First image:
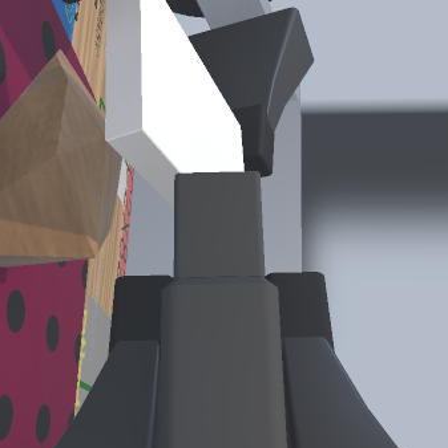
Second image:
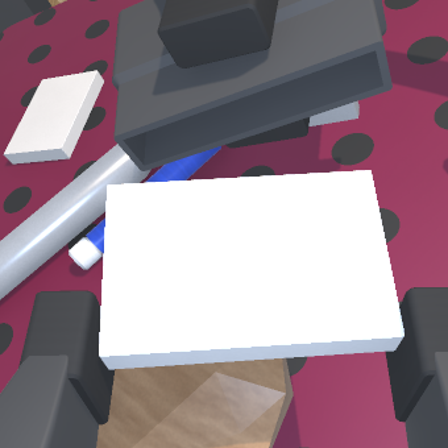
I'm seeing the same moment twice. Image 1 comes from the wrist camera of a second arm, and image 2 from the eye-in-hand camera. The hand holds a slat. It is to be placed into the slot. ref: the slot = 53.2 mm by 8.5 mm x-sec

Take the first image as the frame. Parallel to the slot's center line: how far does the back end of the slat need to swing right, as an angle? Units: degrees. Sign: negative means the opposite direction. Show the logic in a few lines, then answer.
Leading end at (192, 207)
30 mm back along its center line: (186, 83)
If it were straight, that would be at (191, 85)
The difference has a component of 5.2 px left
At about 4.67 px/mm, that's 5.2 / 4.67 = 1.1 mm
Its back end leans asin(1.1 / 30) = 2° that way, so its leading end points right
Answer: +2
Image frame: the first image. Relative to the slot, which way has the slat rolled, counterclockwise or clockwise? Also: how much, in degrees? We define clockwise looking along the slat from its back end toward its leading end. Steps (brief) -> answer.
Across its leading end, its midline runs from (176, 211) to (207, 203)
Matched to the slot, that would run from (175, 208) to (209, 207)
So it's rolled about 22° clockwise
Answer: clockwise, 22°
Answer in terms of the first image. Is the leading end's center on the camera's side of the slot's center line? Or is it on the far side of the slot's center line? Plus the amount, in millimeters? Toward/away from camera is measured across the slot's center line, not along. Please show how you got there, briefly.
The first image: leading end at (192, 207), slot at (219, 260)
The second image: leading end at (240, 187), slot at (247, 114)
Let g be the gap along the axis, d the offset away from the first image's camera, and s the offset to the right in the first image
s ≈ -5.0 mm
In the first image it looks 10.5 mm out along the axis: 0.91 g - 0.42 d - 0.01 s = 10.5
In the second image it looks -2.3 mm across the axis (right is positive): -0.93 d - 0.36 s = -2.3
Solving: g = 13.5 mm, d = 4.4 mm
Answer: far side, 4.4 mm
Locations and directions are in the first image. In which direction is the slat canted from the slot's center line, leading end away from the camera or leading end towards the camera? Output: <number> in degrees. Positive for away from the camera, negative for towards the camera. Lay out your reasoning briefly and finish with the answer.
Leading end at (192, 207)
30 mm back along its center line: (186, 83)
If it were straight, that would be at (191, 85)
The difference has a component of 1.3 px towards the camera
At about 3.36 px/mm, that's 1.3 / 3.36 = 0.4 mm
Its back end leans asin(0.4 / 30) = 1° that way, so its leading end points away from the camera
Answer: +1
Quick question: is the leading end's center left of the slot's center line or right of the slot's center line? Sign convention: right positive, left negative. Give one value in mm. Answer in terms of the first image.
-5.0
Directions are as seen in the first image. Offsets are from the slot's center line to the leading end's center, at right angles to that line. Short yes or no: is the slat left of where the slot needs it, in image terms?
Yes
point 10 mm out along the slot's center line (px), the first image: (218, 212)
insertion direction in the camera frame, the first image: [0.01, 0.95, -0.33]
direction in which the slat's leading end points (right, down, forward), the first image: [0.05, 0.95, -0.31]
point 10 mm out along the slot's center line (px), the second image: (249, 151)
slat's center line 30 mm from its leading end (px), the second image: (250, 323)
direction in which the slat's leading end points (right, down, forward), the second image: [-0.07, -0.90, 0.43]
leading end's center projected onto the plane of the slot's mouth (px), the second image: (238, 137)
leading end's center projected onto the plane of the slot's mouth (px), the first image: (192, 270)
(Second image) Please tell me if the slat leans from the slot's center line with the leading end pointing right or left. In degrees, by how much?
left, 1°
